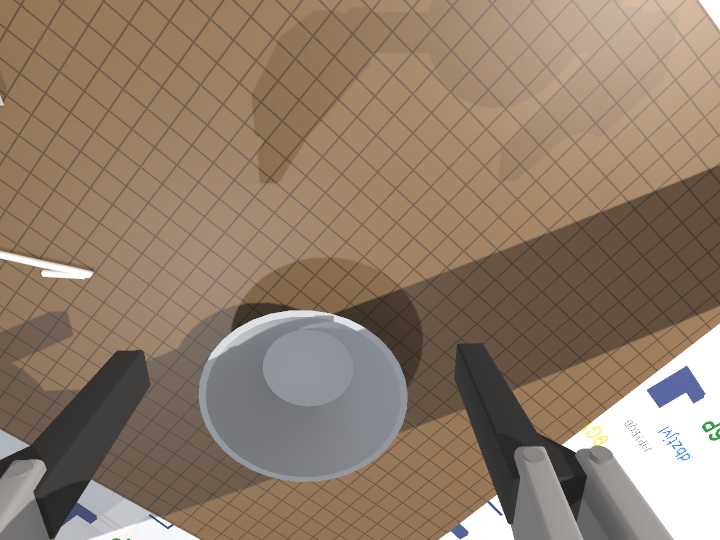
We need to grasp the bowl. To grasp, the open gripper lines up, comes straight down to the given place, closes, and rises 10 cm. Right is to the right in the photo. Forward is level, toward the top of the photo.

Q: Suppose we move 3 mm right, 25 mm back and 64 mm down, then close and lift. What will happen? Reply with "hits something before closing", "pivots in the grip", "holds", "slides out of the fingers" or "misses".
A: misses

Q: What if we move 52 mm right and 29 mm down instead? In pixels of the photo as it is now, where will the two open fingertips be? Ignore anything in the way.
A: (315, 323) and (573, 318)

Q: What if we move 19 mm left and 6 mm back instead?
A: (90, 385) and (396, 378)
